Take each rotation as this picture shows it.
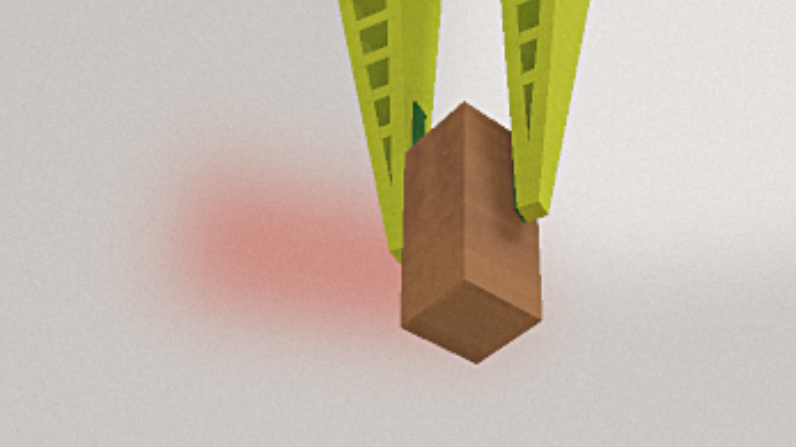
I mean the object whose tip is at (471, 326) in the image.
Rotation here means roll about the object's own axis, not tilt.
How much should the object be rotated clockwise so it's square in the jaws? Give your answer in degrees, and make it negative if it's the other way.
22
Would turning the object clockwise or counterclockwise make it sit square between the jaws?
clockwise
